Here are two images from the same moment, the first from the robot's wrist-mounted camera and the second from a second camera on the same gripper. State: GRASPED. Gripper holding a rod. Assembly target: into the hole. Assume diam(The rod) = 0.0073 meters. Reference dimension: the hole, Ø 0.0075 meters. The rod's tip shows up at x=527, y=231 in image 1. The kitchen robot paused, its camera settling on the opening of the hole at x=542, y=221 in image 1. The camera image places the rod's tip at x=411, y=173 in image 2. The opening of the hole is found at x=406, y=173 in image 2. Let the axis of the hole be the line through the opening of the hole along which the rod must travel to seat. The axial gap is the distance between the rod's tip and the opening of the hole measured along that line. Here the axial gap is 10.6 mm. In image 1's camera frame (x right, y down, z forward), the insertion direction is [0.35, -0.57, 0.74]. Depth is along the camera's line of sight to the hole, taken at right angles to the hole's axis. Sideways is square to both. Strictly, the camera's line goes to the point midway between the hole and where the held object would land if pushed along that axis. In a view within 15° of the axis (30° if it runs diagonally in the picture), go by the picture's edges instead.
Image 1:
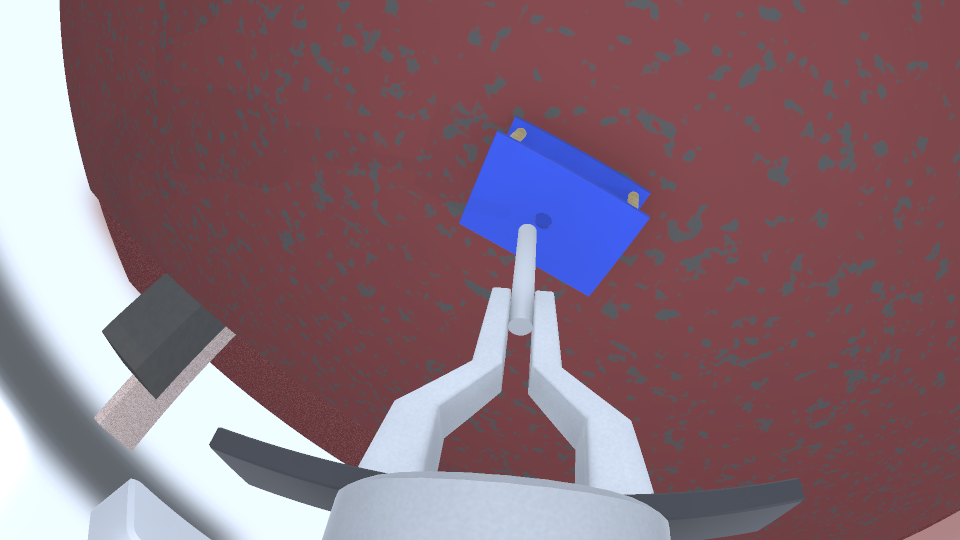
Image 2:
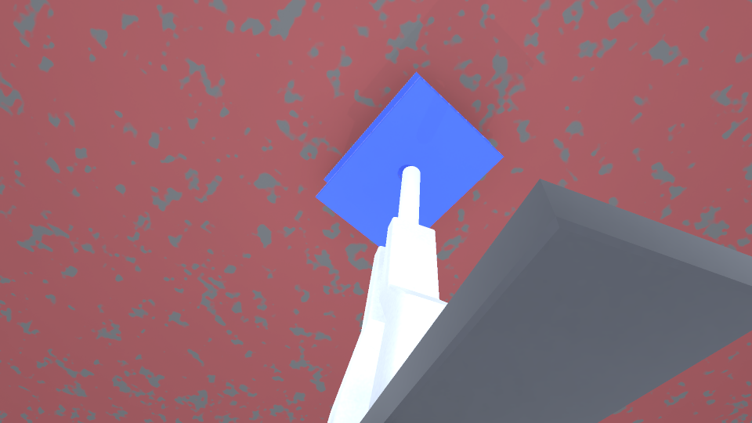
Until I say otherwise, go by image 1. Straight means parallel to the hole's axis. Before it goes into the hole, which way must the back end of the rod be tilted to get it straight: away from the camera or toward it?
The back end must be tilted 5° away from the camera.

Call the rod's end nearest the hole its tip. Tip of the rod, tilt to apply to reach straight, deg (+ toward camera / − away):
5°

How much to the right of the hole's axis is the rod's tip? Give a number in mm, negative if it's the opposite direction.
-3

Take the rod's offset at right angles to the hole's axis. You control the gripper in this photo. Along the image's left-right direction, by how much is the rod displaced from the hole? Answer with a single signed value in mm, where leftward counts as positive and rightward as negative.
+3 mm
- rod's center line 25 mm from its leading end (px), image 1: x=524, y=269
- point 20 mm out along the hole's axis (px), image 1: x=529, y=246
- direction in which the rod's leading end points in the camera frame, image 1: [0.11, -0.61, 0.79]
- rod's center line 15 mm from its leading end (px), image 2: x=409, y=194
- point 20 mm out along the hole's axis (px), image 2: x=408, y=189
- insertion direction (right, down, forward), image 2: [0.03, -0.41, 0.91]
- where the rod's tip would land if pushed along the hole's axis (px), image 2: x=410, y=166
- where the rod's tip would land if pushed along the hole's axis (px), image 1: x=534, y=219
